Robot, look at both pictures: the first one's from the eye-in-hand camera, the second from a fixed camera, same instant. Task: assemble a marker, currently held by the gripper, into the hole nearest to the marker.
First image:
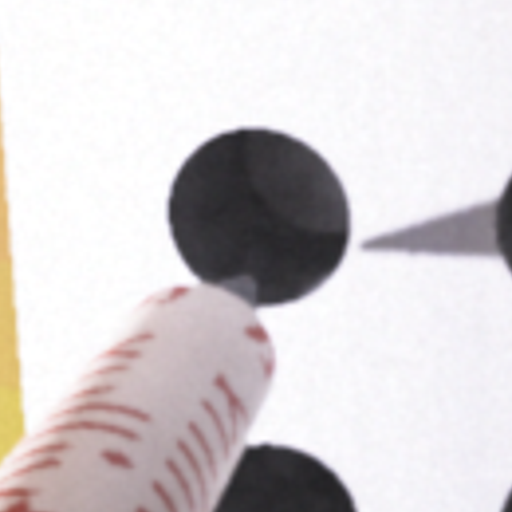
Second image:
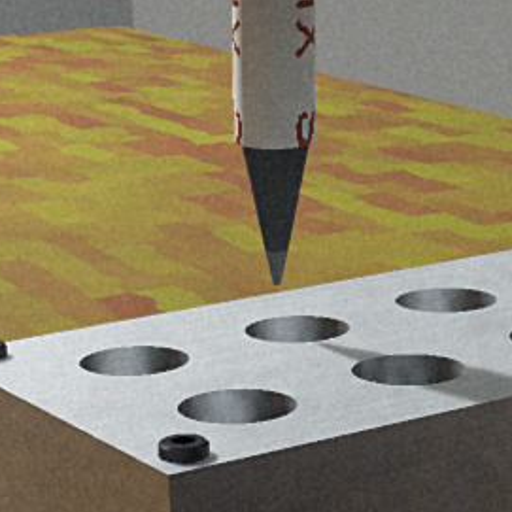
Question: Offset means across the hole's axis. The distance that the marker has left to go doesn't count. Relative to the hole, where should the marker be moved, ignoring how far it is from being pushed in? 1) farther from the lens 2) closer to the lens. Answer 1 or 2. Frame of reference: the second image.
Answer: 1
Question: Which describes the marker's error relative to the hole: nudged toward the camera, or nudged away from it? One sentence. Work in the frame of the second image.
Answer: It's nudged toward the camera.
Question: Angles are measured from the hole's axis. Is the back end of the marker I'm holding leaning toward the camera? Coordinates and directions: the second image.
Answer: Yes.
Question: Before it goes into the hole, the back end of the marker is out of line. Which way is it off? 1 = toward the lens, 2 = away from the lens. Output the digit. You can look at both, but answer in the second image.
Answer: 1
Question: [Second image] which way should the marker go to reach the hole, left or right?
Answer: right
